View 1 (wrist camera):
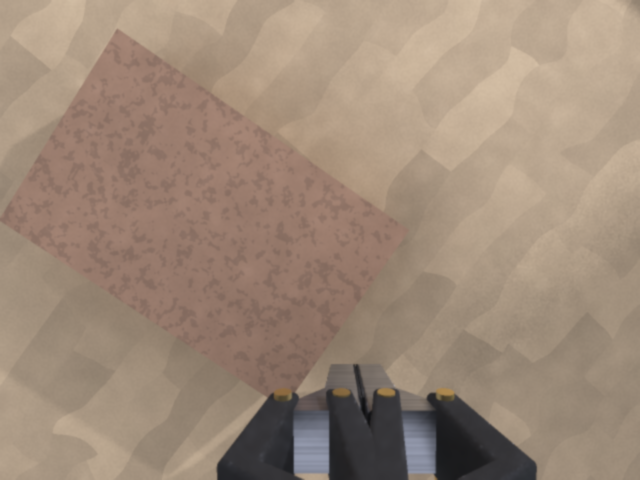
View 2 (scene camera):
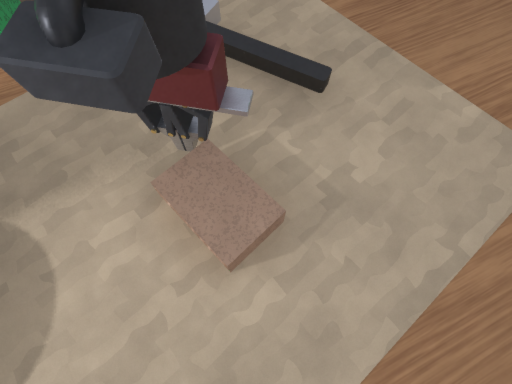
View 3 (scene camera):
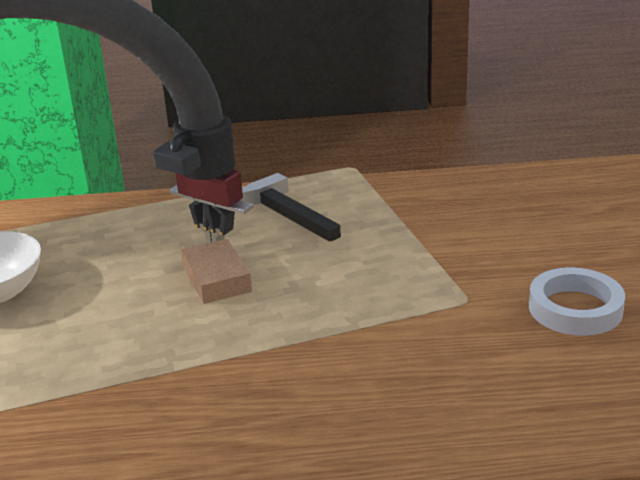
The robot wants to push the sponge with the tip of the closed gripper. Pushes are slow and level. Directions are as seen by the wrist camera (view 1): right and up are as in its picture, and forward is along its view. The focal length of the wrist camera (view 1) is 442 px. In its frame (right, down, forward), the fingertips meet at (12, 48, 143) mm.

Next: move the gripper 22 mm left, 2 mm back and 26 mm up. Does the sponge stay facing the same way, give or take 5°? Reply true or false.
true

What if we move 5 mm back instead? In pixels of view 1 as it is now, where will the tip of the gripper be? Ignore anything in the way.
(356, 394)

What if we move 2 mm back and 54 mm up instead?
(356, 221)

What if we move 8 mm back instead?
(357, 397)
